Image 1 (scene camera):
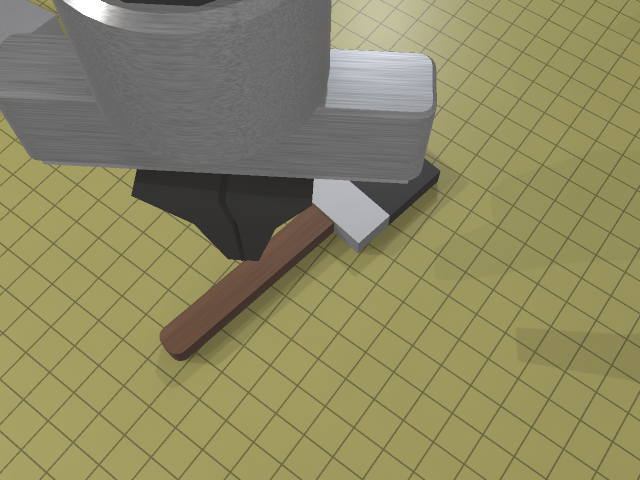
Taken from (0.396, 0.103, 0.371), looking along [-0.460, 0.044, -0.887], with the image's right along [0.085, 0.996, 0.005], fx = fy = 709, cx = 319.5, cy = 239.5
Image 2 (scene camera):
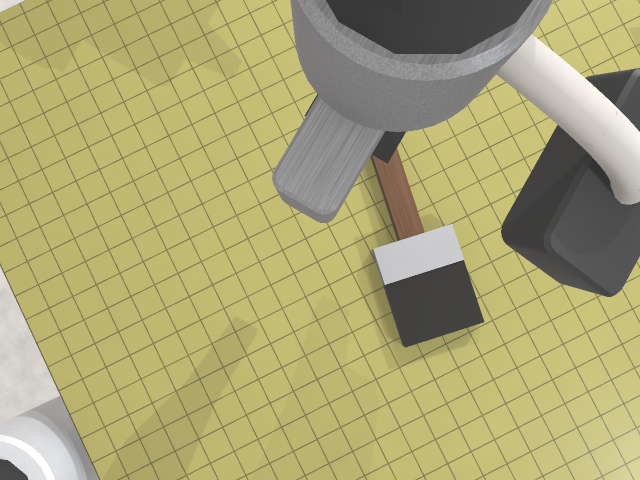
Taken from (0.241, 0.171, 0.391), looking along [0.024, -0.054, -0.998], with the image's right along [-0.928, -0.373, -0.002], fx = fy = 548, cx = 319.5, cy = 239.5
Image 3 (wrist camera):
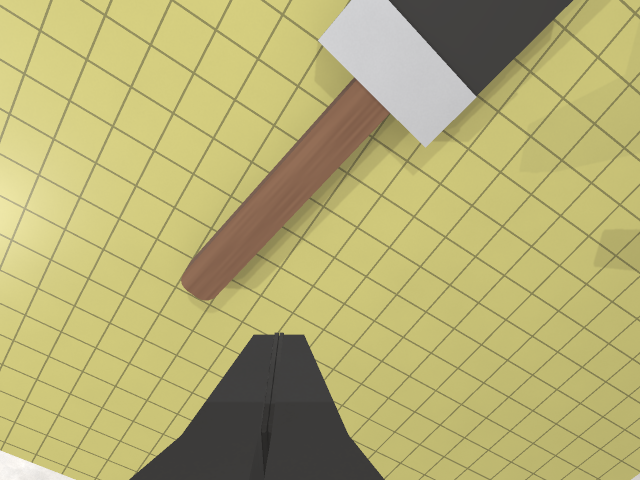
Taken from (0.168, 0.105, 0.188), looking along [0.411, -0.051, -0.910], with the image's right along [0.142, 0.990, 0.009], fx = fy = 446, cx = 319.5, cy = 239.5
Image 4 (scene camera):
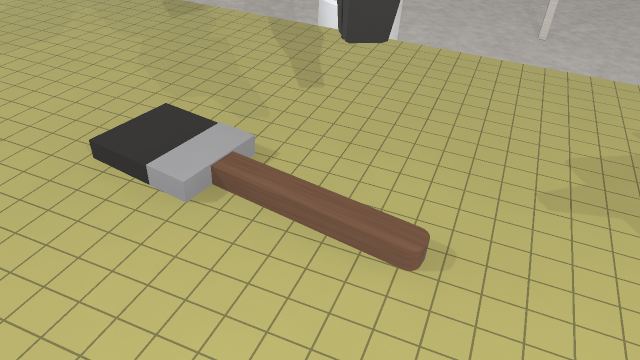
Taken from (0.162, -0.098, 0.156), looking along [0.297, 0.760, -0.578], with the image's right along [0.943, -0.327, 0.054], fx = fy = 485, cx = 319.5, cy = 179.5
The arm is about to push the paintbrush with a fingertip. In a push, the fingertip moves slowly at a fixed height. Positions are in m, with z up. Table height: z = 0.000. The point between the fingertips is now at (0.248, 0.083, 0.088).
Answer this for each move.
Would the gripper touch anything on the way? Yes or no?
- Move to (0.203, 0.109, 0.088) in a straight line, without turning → No
